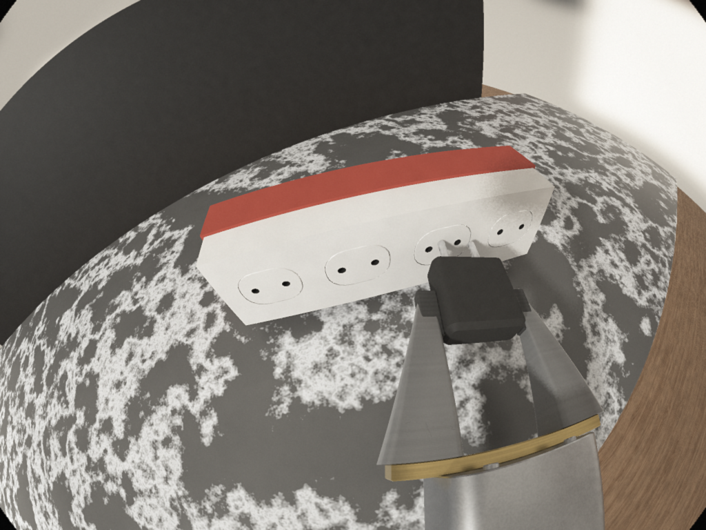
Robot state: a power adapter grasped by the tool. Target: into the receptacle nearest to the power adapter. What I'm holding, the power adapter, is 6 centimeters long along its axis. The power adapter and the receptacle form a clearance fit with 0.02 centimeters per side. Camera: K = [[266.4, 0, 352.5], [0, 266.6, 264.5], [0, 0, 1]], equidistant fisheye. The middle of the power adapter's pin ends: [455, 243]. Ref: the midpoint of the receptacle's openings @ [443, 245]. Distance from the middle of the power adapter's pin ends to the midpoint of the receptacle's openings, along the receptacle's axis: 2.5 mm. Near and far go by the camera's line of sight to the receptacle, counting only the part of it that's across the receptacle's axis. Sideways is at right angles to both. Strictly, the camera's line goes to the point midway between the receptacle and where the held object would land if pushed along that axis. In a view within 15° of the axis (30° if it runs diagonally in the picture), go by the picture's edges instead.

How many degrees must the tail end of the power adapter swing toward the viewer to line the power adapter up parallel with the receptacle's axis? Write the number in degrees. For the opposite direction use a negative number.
-8

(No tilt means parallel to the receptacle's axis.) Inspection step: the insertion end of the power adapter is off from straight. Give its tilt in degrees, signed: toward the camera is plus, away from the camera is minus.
-8°

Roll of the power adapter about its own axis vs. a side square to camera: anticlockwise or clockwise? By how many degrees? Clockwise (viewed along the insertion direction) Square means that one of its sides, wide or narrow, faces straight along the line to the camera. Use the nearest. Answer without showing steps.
Clockwise, 31°

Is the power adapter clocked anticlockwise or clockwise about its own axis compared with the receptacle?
Clockwise

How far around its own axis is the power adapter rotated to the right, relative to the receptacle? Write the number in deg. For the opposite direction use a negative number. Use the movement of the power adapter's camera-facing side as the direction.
8

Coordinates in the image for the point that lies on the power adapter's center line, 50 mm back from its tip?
[480, 316]

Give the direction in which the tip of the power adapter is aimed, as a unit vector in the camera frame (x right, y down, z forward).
[0.01, -0.73, 0.68]

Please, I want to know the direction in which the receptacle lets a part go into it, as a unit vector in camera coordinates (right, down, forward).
[-0.20, -0.73, 0.66]

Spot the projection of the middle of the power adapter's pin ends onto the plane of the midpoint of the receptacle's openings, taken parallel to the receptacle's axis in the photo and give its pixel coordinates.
[454, 240]
